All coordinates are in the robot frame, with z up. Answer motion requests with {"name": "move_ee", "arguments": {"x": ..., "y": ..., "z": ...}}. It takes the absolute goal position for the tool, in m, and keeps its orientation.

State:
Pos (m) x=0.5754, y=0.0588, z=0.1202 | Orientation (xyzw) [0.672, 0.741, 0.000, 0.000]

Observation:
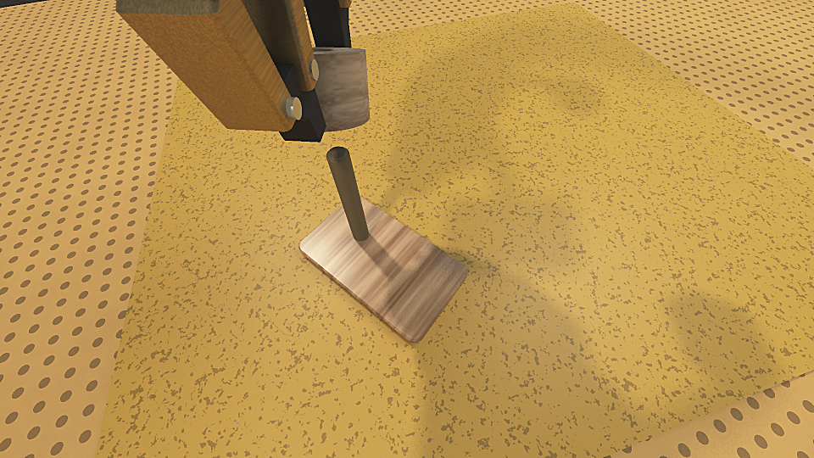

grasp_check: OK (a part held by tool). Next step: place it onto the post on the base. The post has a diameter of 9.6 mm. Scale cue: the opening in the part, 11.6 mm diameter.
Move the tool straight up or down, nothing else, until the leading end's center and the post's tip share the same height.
{"name": "move_ee", "arguments": {"x": 0.5754, "y": 0.0588, "z": 0.1045}}
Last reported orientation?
[0.672, 0.741, 0.000, 0.000]
